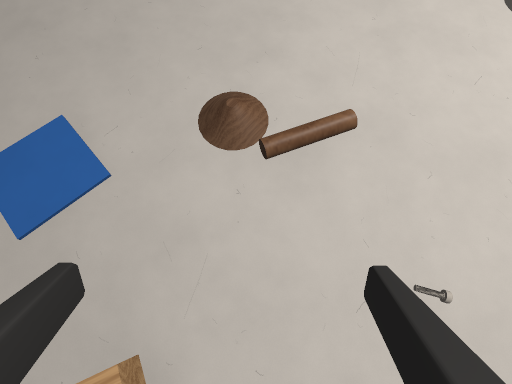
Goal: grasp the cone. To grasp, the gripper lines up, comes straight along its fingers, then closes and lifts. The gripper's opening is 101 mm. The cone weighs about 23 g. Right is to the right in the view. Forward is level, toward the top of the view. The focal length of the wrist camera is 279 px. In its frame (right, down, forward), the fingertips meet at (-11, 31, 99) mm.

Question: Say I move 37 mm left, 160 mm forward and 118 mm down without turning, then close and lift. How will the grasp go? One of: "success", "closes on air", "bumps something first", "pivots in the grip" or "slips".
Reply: bumps something first

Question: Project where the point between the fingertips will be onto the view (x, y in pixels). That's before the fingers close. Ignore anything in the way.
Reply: (203, 114)

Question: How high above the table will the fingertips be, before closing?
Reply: 10 mm

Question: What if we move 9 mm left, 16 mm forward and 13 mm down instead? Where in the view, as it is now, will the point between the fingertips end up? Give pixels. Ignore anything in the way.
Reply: (207, 241)

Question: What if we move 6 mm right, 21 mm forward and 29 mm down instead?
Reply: (243, 237)

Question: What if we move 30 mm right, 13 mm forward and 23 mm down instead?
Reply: (296, 252)

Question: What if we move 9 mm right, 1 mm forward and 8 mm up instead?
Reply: (250, 274)

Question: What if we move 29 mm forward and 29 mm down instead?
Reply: (232, 221)

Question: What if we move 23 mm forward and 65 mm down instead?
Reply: (236, 247)

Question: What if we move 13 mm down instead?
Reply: (227, 281)
